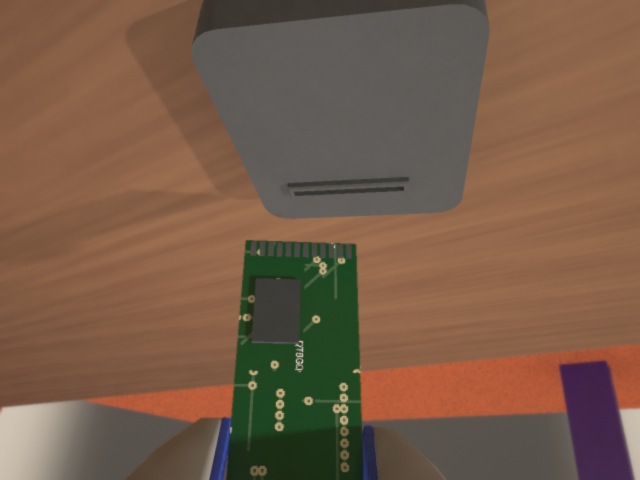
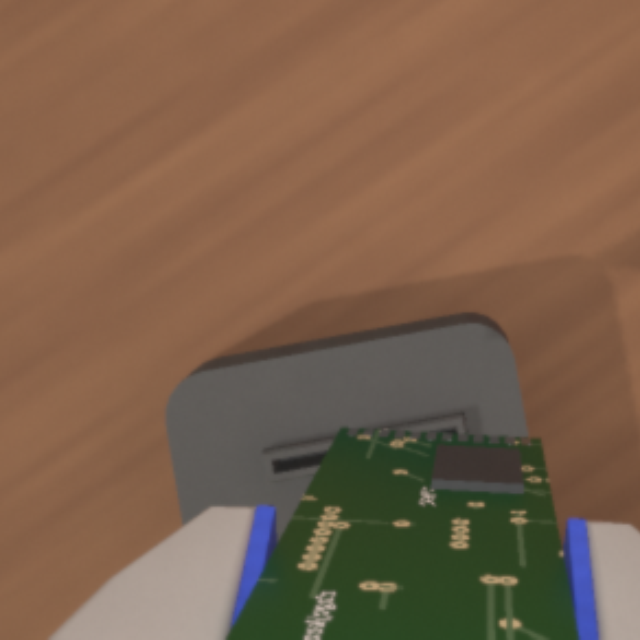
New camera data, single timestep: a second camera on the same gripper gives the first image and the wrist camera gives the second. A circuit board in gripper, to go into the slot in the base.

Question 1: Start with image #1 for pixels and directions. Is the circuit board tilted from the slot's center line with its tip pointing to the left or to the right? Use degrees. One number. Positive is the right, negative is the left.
-2
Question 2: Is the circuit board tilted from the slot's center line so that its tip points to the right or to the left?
left
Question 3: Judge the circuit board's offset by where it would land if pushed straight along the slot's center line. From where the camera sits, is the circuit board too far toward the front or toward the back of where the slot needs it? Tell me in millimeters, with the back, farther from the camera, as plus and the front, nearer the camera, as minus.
+5 mm
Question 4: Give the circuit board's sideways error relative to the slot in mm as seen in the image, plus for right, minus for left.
-10 mm
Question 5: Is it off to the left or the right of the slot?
left
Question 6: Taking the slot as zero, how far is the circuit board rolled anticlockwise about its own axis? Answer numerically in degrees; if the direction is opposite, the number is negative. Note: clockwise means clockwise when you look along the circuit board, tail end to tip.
-13
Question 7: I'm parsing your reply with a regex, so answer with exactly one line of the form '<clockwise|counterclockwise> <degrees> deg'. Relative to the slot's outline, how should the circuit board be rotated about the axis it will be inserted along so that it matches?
counterclockwise 13 deg
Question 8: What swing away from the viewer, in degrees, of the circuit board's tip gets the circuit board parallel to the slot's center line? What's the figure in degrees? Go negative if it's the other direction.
1
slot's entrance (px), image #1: [348, 191]
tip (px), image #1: [301, 243]
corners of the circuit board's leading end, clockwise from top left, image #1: [245, 239], [356, 243], [355, 246], [246, 242]
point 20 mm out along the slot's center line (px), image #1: [346, 268]
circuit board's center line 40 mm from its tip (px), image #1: [296, 423]
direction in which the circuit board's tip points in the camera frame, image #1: [0.00, -0.89, 0.46]
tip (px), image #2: [440, 438]
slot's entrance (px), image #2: [365, 449]
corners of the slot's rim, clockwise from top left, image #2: [271, 460], [456, 425], [458, 439], [273, 474]
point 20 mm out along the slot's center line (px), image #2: [354, 495]
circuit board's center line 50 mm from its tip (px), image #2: [415, 591]
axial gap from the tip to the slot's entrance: 12 mm
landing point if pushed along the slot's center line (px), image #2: [440, 415]
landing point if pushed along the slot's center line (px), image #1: [304, 199]
